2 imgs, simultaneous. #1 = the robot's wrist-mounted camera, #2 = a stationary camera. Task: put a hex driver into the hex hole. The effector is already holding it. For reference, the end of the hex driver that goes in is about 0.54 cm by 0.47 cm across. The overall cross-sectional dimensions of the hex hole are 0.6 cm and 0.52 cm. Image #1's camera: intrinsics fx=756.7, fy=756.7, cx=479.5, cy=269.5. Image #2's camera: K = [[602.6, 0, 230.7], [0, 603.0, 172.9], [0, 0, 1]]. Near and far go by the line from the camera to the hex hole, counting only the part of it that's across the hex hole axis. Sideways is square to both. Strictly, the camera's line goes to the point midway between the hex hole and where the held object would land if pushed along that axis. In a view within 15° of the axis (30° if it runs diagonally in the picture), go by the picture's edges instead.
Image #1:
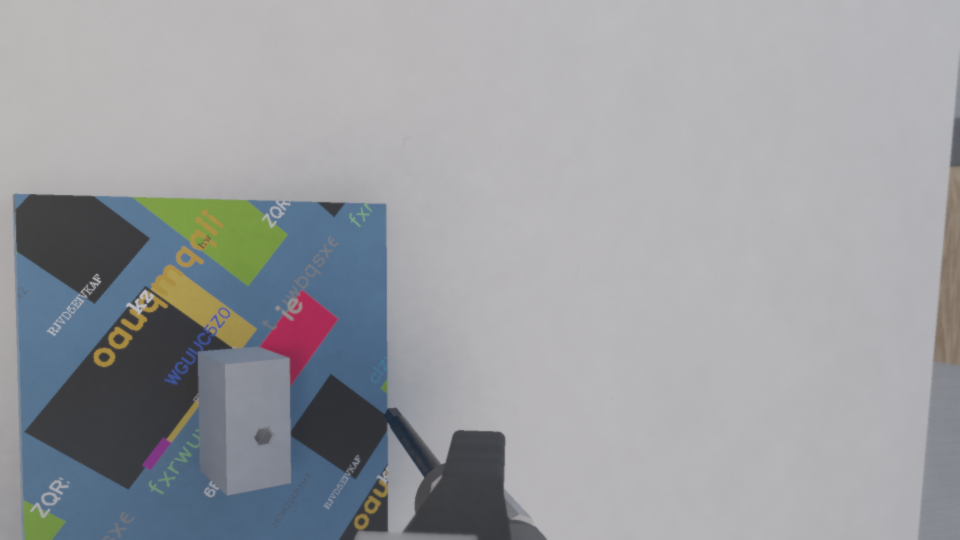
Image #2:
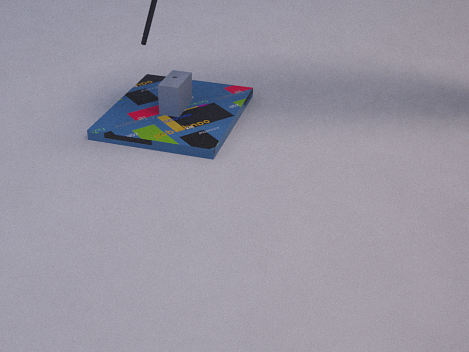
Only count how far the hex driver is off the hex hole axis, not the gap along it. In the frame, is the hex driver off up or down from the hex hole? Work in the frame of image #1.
up

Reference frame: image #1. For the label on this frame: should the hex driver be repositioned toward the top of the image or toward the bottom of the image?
Bottom

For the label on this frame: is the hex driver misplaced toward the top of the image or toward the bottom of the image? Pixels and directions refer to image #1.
Top

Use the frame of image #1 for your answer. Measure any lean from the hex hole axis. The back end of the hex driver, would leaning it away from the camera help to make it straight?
Yes

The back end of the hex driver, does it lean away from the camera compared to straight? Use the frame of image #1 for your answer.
No

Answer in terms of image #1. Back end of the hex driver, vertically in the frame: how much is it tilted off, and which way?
11°, down

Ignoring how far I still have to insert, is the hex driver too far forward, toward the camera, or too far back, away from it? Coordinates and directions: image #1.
It's too far back.

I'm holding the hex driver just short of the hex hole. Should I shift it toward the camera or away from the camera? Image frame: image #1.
I should shift it toward the camera.

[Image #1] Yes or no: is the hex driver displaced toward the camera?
No
